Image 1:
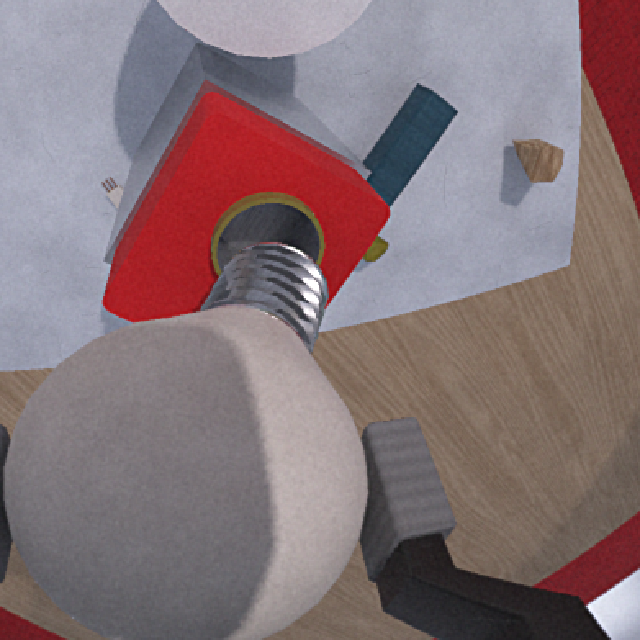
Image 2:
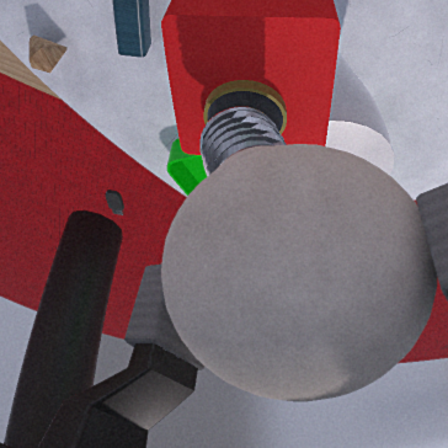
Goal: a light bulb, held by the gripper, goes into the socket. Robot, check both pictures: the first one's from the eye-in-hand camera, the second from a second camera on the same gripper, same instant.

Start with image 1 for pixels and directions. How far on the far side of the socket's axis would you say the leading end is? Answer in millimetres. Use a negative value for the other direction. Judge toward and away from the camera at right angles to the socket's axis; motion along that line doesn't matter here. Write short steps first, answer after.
Image 1: leading end at (276, 285), socket at (268, 250)
Image 2: leading end at (237, 139), socket at (245, 119)
Let g be the gap along the axis, d the offset away from image 1's camera, and s the offset to the right in image 1
s ≈ -0.8 mm
In image 1 it looks 8.4 mm out along the axis: 0.48 g + 0.88 d + 0.01 s = 8.4
In image 2 it looks 6.6 mm out along the axis: 0.69 g - 0.45 d + 0.56 s = 6.6
Solving: g = 12.1 mm, d = 2.9 mm
Answer: 2.9
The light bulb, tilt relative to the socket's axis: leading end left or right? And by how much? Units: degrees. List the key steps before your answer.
Leading end at (276, 285)
50 mm back along its center line: (205, 445)
If it were straight, that would be at (319, 436)
The difference has a component of 114.2 px left
At about 6.05 px/mm, that's 114.2 / 6.05 = 18.9 mm
Its tail end leans asin(18.9 / 50) = 22° that way, so its leading end points right
Answer: Right, 22 degrees
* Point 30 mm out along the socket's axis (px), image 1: (288, 315)
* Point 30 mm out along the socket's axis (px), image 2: (240, 188)
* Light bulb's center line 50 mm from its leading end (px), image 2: (285, 245)
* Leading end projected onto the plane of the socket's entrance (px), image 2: (240, 114)
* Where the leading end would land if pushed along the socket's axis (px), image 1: (268, 261)
